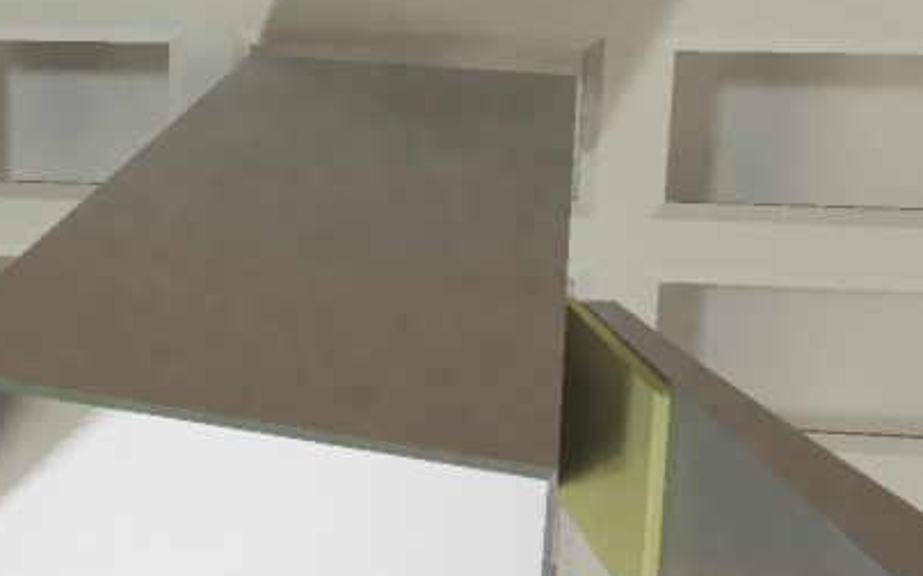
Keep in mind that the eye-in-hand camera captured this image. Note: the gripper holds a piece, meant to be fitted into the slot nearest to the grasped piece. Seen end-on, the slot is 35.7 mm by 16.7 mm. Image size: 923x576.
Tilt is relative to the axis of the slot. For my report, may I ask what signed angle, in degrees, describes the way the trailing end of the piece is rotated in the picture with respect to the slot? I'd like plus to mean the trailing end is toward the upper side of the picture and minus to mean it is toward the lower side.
-2°
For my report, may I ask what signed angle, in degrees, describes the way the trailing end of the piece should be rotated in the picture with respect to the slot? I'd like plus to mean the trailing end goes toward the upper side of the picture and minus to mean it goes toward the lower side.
+2°
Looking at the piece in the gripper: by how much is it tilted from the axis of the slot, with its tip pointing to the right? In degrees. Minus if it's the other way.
12
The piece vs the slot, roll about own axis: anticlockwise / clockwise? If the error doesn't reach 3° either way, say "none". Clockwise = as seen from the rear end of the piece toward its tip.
none
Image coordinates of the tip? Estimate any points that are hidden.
(405, 130)
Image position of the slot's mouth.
(413, 122)
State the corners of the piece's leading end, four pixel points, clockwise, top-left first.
(255, 57), (572, 78), (564, 208), (253, 178)
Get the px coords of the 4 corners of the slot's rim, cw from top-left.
(249, 45), (587, 50), (579, 201), (248, 191)
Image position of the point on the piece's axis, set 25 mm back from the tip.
(367, 205)
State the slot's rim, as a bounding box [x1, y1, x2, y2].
[248, 45, 587, 201]
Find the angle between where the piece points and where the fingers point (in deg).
20
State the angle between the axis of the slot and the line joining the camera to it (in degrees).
14
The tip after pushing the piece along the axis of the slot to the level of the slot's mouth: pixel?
(402, 122)
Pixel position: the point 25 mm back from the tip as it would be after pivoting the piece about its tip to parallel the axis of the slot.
(426, 199)
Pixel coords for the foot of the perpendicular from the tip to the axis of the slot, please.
(416, 131)
